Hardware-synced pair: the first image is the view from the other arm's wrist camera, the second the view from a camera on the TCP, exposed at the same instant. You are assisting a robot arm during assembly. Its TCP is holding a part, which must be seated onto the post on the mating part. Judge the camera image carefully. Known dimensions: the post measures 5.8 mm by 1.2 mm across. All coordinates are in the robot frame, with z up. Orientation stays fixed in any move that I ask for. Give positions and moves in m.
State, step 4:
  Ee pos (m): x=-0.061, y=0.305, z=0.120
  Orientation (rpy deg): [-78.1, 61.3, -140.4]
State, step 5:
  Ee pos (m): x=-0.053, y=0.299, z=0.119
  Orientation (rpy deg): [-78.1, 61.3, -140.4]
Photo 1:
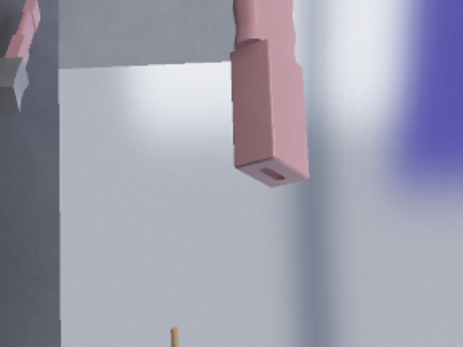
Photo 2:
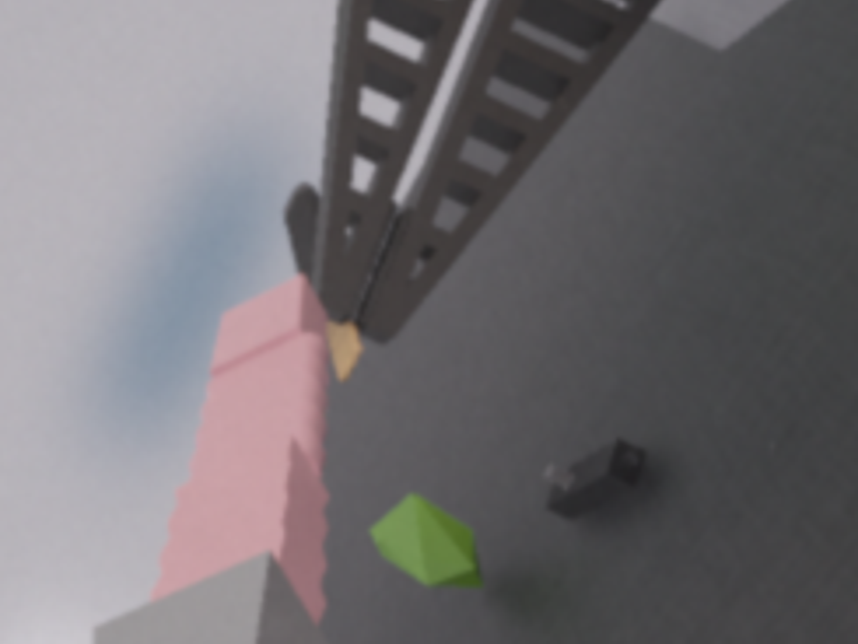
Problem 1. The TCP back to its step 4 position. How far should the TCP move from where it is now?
x=-0.008, y=0.006, z=0.001
